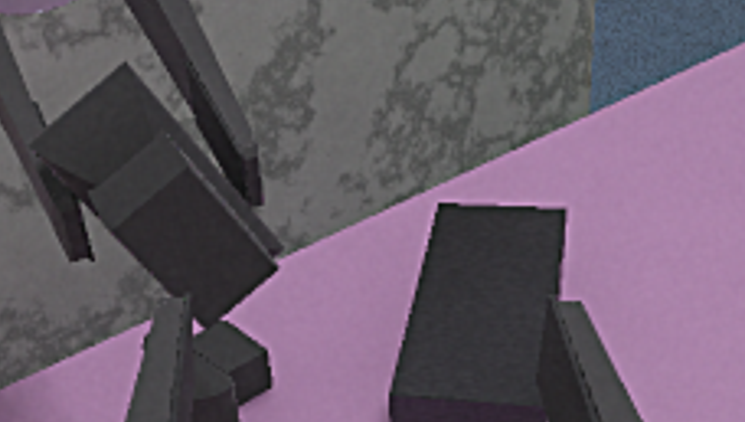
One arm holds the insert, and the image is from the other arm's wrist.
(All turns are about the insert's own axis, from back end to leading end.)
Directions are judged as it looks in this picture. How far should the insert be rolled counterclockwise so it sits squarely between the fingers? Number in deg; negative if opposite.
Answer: -26
